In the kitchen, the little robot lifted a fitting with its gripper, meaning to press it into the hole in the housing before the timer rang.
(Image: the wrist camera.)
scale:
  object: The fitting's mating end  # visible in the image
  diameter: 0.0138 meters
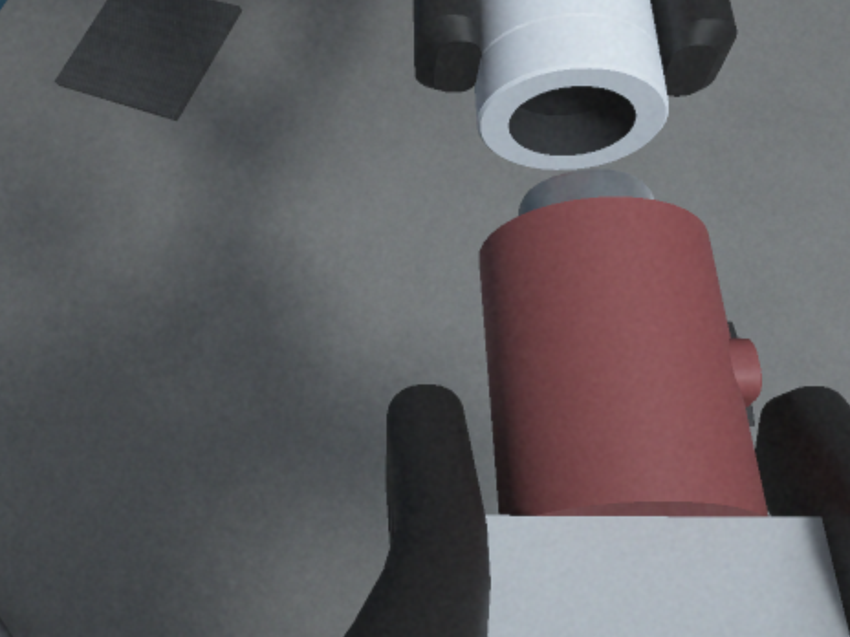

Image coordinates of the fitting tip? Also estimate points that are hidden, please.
(584, 201)
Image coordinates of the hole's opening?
(571, 122)
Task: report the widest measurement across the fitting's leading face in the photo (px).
128 px
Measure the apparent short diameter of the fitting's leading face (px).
59 px
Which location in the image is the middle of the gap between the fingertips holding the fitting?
(608, 438)
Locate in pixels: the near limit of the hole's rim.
(567, 86)
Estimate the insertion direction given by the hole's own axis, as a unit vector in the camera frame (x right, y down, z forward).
[0.03, -0.84, 0.54]
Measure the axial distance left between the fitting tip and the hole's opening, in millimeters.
13.1 mm
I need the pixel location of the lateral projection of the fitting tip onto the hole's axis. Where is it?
(583, 222)
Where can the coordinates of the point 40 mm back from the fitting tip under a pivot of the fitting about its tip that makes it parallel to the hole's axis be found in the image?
(633, 611)
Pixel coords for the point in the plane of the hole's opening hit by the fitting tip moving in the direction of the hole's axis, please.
(572, 99)
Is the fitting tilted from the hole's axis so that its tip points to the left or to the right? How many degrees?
Left, 1 degree
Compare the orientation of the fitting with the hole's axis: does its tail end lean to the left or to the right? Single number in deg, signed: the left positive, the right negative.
-1
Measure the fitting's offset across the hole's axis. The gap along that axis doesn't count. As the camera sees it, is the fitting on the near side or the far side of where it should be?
the near side
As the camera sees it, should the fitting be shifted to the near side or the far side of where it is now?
the far side
